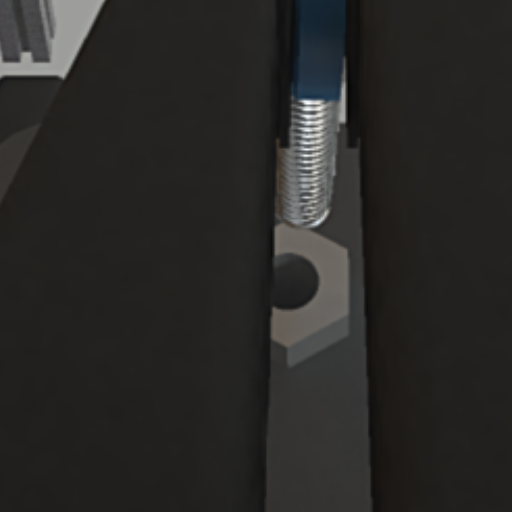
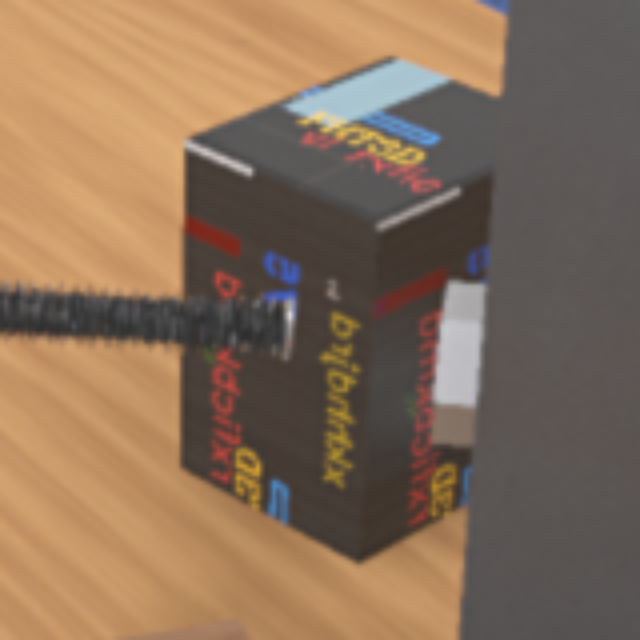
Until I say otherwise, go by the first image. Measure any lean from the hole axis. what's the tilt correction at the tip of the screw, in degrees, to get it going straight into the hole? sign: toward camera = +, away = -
+7°

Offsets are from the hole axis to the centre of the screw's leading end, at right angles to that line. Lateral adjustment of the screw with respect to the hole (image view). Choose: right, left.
Left

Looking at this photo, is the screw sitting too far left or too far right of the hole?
It's sitting too far right.

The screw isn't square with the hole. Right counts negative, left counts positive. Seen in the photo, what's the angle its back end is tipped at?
-2°

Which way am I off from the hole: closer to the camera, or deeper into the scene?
Deeper into the scene.
